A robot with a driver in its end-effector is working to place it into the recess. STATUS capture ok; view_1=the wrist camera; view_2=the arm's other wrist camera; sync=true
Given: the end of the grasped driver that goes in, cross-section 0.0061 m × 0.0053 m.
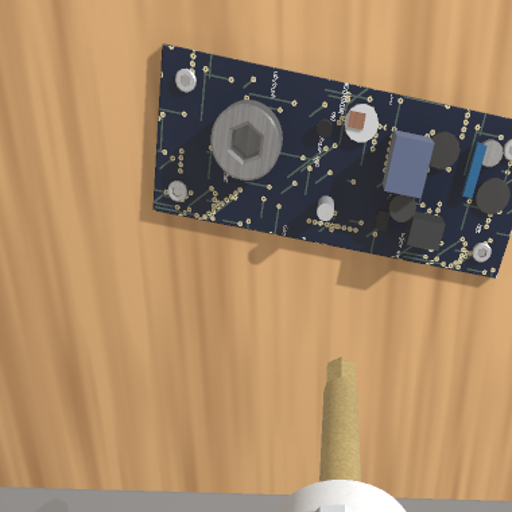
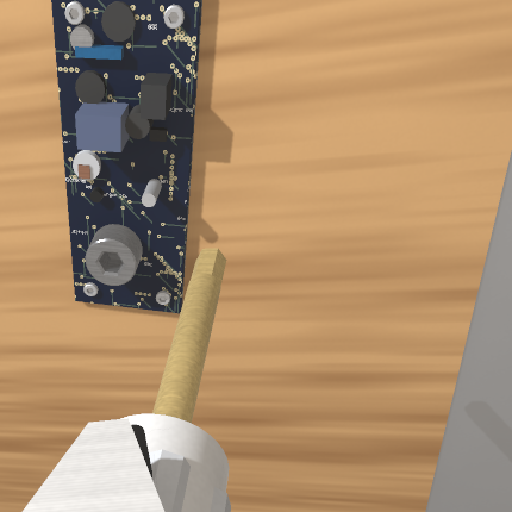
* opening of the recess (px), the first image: [245, 143]
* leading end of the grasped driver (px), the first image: [340, 370]
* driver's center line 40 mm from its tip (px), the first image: [340, 481]
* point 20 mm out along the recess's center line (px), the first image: [233, 159]
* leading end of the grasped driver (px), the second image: [211, 259]
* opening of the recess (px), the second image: [110, 263]
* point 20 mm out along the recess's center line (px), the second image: [91, 305]
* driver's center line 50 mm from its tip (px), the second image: [166, 438]
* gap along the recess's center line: 36 mm
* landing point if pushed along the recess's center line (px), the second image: [231, 177]
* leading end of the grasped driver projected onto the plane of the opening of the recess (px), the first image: [340, 307]
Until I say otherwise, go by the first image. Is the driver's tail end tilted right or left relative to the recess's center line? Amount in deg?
0.0°
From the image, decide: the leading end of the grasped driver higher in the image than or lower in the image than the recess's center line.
lower
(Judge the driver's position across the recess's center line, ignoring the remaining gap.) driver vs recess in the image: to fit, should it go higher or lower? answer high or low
high
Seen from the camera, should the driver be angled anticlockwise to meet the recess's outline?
No
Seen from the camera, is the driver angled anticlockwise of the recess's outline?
Yes
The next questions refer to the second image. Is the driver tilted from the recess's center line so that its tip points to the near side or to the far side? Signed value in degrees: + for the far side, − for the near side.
0.0
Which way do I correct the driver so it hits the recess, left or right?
left
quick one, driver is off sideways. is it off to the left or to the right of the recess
to the right
